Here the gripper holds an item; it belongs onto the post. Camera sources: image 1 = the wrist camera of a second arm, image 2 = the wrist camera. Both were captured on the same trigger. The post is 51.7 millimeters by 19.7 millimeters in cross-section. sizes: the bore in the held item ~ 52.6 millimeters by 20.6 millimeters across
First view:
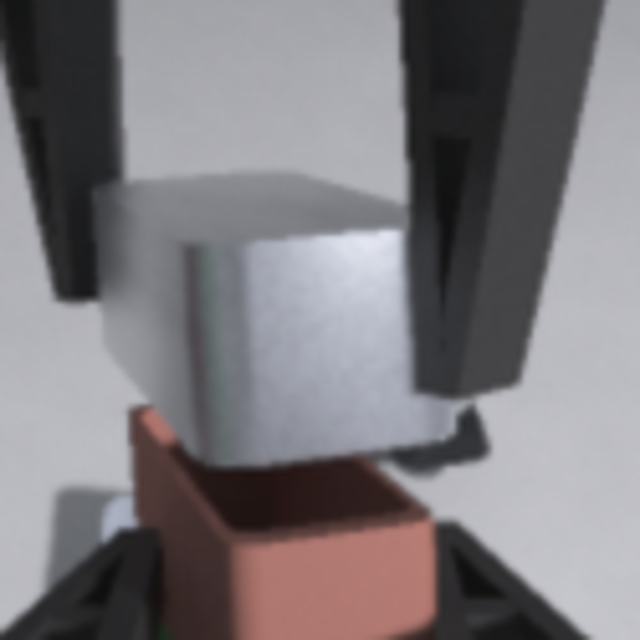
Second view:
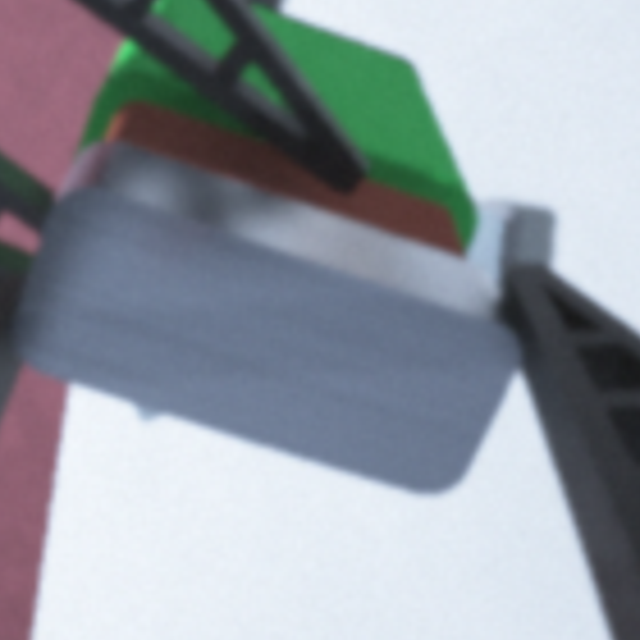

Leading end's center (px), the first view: x=256, y=382
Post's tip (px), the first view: x=260, y=455
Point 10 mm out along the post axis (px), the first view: x=255, y=360
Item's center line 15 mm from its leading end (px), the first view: x=249, y=236
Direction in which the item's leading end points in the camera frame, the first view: [0.05, 0.96, 0.26]
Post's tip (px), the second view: x=269, y=265
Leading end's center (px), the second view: x=268, y=287
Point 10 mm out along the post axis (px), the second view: x=268, y=295
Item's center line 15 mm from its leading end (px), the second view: x=267, y=337
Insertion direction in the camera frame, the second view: [0.04, -0.27, 0.96]
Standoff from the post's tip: 8 mm
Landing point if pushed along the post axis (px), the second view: x=269, y=265
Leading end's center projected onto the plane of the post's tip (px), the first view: x=260, y=455

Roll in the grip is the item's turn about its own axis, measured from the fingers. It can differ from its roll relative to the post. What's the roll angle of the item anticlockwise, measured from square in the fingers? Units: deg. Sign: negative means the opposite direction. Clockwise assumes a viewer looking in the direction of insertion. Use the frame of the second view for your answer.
-21

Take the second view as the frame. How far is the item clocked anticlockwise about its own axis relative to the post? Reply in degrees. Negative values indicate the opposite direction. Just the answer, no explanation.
0

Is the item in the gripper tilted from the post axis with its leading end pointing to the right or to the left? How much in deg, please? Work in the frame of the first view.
0°
